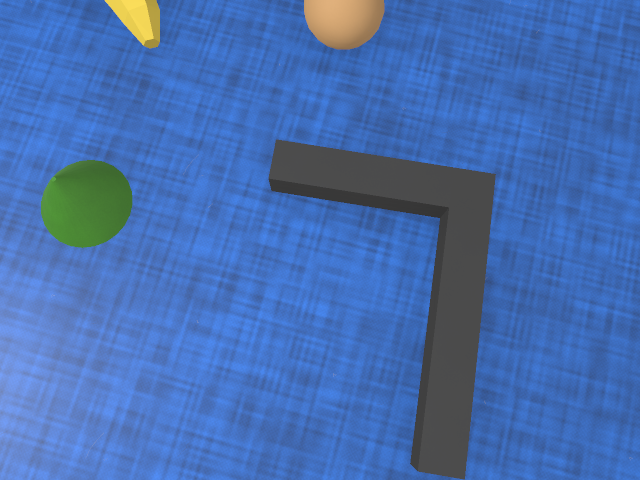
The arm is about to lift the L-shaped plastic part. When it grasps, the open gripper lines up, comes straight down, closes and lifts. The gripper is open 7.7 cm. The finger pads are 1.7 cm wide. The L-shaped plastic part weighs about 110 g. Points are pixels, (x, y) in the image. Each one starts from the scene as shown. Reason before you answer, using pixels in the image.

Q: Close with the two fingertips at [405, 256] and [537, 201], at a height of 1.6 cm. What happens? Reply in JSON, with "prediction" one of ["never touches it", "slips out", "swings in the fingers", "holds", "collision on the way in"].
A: Way in: clear.
The fingers overlap it by 0.6 cm from their tips.
Width at the pads: 3.5 cm
Once gripped, the pads press on it head-on.
Weight: about 110 g
Center of mass: [416, 261], 2.9 cm horizontally from the middle of where it's gripped
The pads can hold that.
Answer: {"prediction": "holds"}

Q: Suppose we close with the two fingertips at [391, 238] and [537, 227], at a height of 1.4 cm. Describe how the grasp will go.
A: Way in: clear.
The fingers overlap it by 0.8 cm from their tips.
Width at the pads: 2.6 cm
Once gripped, the pads press on it head-on.
Weight: about 110 g
Center of mass: [416, 261], 2.9 cm horizontally from the middle of where it's gripped
The pads can hold that.
Answer: It's held firmly, and lifts cleanly.
